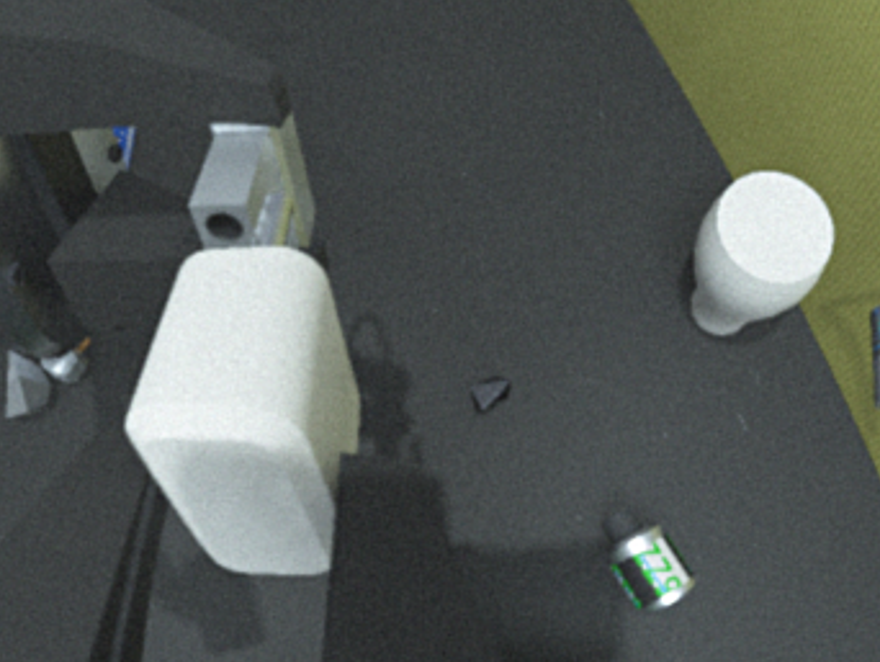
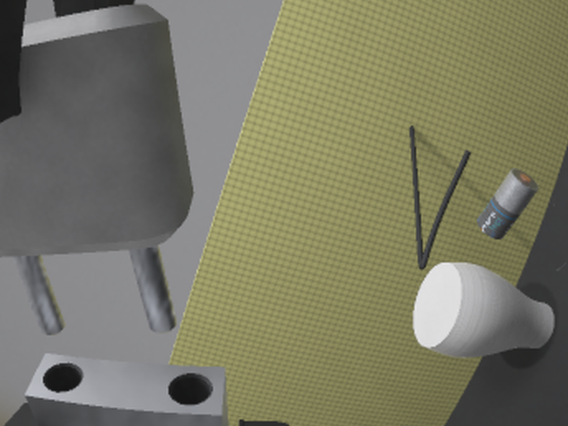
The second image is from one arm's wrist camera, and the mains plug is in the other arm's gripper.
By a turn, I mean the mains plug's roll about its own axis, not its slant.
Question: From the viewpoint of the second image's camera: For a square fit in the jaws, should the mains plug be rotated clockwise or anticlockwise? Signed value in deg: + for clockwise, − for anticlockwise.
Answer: 8
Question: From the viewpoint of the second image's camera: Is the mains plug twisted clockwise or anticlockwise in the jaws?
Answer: anticlockwise
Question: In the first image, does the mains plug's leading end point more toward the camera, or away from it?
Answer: away
